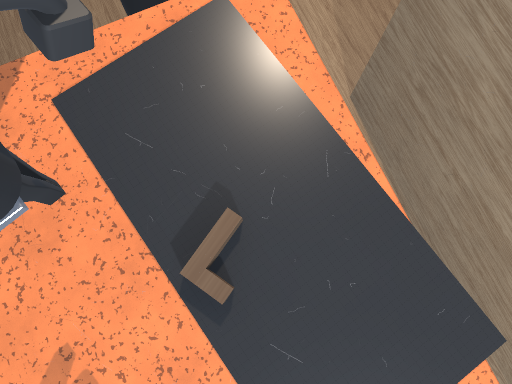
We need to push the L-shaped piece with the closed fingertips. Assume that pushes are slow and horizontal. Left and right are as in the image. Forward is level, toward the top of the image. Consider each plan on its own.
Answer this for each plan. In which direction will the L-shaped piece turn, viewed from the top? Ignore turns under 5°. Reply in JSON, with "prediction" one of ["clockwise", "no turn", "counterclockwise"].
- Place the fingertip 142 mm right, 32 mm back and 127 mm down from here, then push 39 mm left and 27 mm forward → {"prediction": "counterclockwise"}
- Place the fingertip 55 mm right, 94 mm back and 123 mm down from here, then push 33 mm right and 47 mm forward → {"prediction": "clockwise"}
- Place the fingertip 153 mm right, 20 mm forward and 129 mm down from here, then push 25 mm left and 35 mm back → {"prediction": "no turn"}
